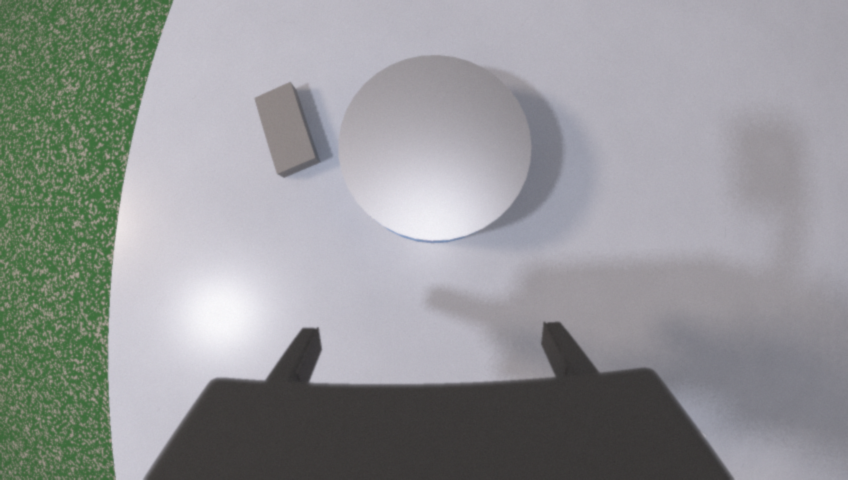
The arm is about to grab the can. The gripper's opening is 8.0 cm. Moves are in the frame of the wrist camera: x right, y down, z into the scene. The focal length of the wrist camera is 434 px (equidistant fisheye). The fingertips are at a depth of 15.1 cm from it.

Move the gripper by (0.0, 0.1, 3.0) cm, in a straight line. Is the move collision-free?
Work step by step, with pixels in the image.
Path of the gripper's tip: (431, 337) to (431, 325)
Height above the table: 6.5 cm to 3.5 cm
Nothing is in the way.
Answer: Yes.

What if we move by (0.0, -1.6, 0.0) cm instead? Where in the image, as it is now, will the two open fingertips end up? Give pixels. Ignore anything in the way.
(319, 295) and (543, 290)

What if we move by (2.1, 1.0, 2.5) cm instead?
(384, 348) and (572, 340)
